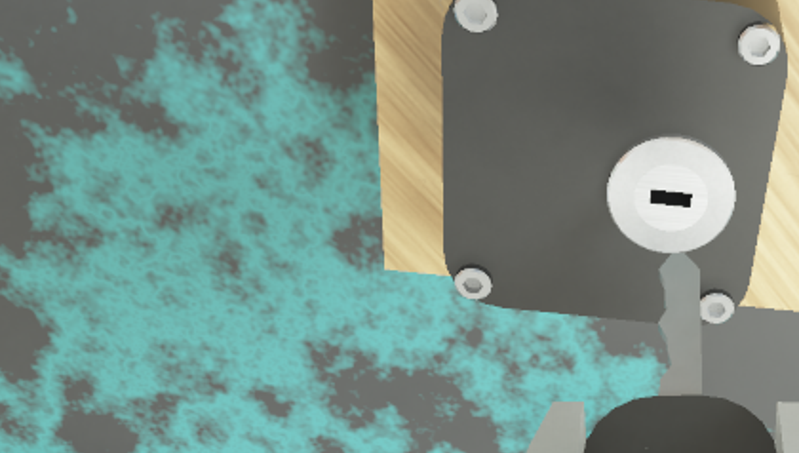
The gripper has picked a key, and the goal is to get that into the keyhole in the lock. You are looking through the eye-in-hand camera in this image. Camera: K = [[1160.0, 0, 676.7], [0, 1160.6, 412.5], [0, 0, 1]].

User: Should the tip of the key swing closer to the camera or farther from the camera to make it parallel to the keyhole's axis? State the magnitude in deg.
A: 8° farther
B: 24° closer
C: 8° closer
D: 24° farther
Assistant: D
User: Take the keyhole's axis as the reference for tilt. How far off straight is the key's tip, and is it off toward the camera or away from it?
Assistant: 24°, toward the camera
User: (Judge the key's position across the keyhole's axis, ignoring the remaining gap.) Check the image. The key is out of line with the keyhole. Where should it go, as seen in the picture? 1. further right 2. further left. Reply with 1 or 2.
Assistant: 2
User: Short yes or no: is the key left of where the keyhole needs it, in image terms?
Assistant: No
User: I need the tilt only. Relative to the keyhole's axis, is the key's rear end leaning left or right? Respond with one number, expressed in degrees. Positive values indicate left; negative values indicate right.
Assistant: -1
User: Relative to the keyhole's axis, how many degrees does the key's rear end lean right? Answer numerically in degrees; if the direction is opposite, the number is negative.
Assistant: 1
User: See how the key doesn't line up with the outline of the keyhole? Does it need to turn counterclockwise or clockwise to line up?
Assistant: clockwise
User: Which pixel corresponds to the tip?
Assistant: [678, 257]
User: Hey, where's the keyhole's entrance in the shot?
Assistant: [670, 198]
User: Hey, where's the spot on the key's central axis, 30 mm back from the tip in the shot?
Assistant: [679, 429]
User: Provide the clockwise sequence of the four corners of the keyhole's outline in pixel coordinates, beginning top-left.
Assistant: [651, 189], [692, 193], [690, 207], [649, 203]
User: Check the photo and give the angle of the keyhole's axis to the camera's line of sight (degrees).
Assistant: 28°
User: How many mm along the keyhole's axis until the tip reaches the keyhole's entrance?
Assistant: 21.3 mm
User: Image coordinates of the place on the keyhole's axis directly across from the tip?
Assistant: [669, 263]
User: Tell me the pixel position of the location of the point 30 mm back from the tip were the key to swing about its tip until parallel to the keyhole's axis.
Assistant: [677, 371]
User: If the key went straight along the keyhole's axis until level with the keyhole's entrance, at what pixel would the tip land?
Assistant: [678, 193]
